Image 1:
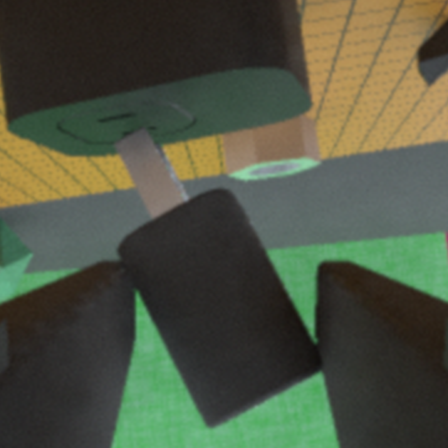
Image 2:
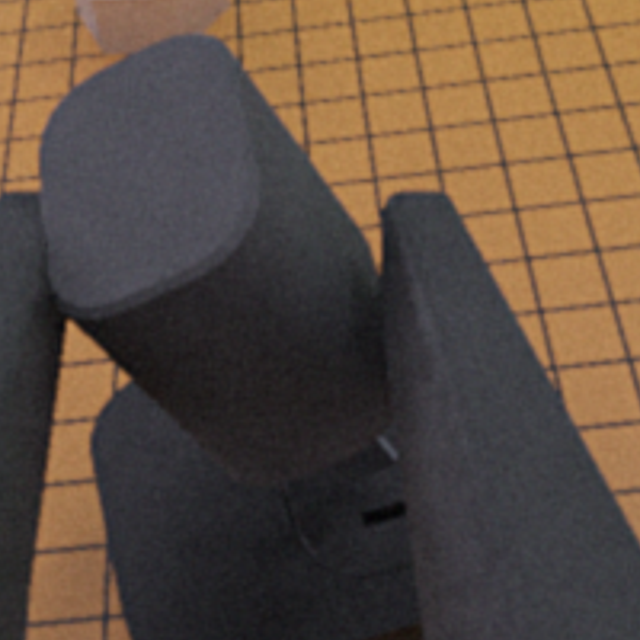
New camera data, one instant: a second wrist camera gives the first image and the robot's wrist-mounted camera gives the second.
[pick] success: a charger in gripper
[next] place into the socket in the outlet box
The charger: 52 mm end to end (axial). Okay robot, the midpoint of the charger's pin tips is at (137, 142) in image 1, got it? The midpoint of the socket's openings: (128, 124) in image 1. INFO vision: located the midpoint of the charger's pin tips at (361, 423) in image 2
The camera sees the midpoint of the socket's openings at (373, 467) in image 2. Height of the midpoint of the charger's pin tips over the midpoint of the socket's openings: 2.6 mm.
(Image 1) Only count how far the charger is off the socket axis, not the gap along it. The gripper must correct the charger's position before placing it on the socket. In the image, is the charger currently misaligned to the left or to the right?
To the right
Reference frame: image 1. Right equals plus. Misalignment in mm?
1 mm
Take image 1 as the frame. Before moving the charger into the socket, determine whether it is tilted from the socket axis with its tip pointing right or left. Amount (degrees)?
Left, 19.0°
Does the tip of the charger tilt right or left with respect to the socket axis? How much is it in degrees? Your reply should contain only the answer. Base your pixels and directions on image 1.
Left, 19.0°
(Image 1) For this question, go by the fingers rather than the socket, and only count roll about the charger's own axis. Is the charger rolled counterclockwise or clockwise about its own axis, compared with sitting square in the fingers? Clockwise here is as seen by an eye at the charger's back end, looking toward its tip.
Counterclockwise
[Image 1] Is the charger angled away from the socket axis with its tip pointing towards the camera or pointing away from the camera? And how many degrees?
Away, 6.4°
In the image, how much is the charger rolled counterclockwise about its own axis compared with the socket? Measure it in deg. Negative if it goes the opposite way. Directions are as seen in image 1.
-6.2
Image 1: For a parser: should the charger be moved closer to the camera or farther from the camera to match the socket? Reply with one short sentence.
It should be moved closer to the camera.
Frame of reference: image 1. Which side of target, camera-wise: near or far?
Far.
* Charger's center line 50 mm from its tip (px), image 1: (265, 386)
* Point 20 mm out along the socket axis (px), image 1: (143, 235)
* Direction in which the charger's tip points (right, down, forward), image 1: [-0.46, -0.88, 0.14]
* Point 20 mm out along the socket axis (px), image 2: (359, 357)
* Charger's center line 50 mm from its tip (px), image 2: (149, 175)
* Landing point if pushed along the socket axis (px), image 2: (363, 436)
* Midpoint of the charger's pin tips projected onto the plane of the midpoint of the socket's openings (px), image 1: (135, 129)
